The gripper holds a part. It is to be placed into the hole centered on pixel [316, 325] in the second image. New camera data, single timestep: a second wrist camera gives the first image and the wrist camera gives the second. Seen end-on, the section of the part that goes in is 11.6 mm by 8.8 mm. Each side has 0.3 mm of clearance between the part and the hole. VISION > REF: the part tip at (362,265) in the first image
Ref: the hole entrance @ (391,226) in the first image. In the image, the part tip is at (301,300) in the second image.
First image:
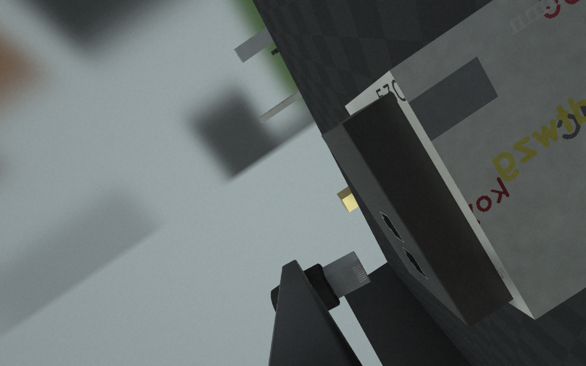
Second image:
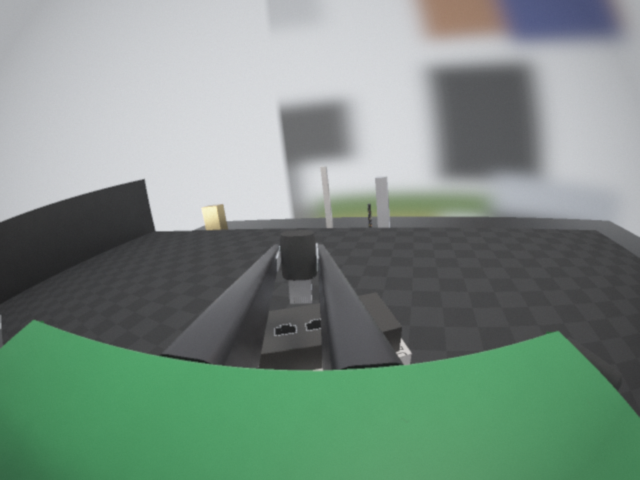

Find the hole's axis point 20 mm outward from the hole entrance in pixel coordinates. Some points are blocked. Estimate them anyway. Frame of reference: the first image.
(350,254)
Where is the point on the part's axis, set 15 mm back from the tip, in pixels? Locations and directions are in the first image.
(329,283)
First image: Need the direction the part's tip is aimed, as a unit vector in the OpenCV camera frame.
[0.87, -0.49, -0.06]
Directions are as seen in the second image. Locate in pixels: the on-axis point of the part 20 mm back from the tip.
(299,266)
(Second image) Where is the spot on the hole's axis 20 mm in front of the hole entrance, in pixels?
(312,296)
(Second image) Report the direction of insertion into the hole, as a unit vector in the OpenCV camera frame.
[0.12, 0.95, 0.30]
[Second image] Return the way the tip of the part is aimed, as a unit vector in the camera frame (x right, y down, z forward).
[0.04, 0.97, 0.25]
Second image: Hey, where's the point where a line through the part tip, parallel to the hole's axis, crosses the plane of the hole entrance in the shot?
(305,327)
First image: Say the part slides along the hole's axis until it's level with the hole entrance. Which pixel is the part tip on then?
(400,240)
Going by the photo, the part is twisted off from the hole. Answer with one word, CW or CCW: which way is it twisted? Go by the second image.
CW
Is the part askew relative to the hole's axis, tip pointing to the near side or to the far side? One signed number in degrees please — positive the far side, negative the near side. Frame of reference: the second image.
-3
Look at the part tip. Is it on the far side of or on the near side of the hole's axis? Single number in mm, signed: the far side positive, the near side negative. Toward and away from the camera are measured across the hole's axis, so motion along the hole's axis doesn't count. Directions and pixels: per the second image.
-1
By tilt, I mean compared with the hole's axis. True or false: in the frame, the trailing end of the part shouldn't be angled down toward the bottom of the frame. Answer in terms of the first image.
False
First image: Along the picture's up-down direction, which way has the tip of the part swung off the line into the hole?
Downward
